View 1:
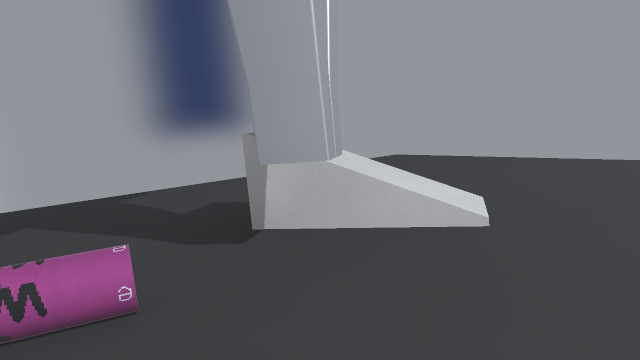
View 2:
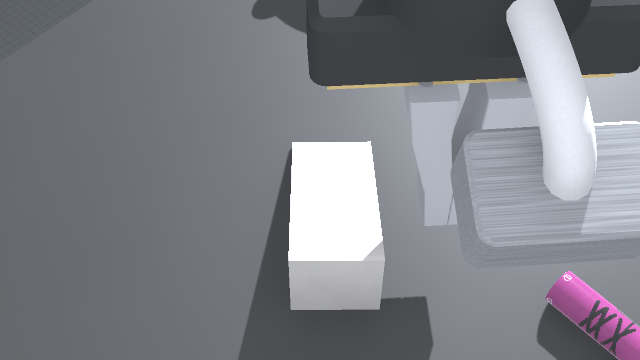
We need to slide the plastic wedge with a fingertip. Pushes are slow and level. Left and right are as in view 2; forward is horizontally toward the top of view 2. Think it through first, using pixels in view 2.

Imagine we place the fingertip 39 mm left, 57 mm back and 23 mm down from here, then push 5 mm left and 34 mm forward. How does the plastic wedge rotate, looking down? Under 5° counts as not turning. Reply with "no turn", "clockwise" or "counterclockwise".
Center of mass: [334, 229]
Path: [352, 350] to [339, 277]
Looking along the push, its line passes 1 mm left of the center of mass.
That leaves almost no lever to turn it.
Answer: no turn
